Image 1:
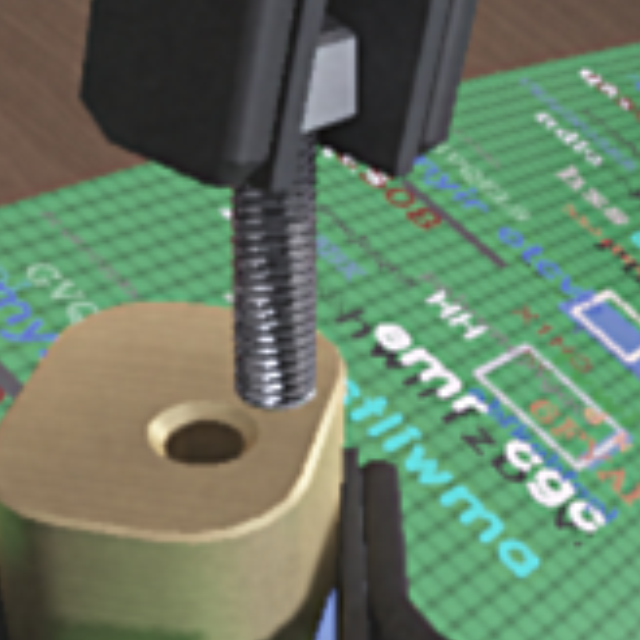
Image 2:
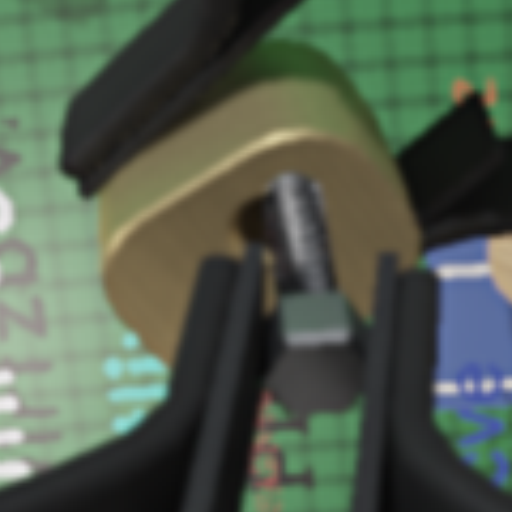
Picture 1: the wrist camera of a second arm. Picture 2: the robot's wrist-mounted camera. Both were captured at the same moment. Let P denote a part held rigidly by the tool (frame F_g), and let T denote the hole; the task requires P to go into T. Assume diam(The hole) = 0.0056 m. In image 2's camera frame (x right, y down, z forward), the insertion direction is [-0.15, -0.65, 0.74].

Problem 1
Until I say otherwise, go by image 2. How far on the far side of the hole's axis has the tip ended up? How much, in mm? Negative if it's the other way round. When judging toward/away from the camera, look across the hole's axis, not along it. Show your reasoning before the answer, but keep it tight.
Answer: Image 2: tip at (292, 196), hole at (268, 228)
Image 1: tip at (275, 391), hole at (203, 432)
Let g be the gap along the axis, d the offset away from image 2's camera, and s the offset to the right in image 2
s ≈ 2.6 mm
In image 2 it looks -2.2 mm out along the axis: 0.55 g + 0.84 d - 0.01 s = -2.2
In image 1 it looks 2.3 mm out along the axis: 0.81 g + 0.36 d - 0.46 s = 2.3
Solving: g = 7.7 mm, d = -7.6 mm
Answer: -7.6

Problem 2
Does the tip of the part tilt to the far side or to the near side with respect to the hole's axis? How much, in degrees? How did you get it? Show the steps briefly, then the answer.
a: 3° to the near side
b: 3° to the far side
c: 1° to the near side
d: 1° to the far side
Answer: Tip at (292, 196)
20 mm back along its center line: (315, 354)
If it were straight, that would be at (327, 342)
The difference has a component of 10.2 px to the far side
At about 10.97 px/mm, that's 10.2 / 10.97 = 0.9 mm
Its rear end leans asin(0.9 / 20) = 3° that way, so its tip points to the near side
Answer: a

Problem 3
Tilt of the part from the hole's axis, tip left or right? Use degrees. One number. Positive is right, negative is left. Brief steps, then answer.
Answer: Tip at (292, 196)
20 mm back along its center line: (315, 354)
If it were straight, that would be at (327, 342)
The difference has a component of 14.4 px left
At about 13.93 px/mm, that's 14.4 / 13.93 = 1.0 mm
Its rear end leans asin(1.0 / 20) = 3° that way, so its tip points right
Answer: 3

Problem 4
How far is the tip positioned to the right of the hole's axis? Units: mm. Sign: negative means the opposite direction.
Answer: 2.6
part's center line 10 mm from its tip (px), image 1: (274, 238)
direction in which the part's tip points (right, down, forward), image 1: [0.03, 0.76, 0.65]
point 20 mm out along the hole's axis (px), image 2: (297, 365)
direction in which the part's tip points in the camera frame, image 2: [-0.11, -0.70, 0.71]
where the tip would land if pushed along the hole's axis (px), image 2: (281, 150)
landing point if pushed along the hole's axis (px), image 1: (274, 492)

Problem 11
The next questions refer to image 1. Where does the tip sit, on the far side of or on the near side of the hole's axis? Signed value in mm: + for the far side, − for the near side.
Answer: -6.6

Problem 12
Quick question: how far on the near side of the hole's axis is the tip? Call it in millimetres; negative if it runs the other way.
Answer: 6.6
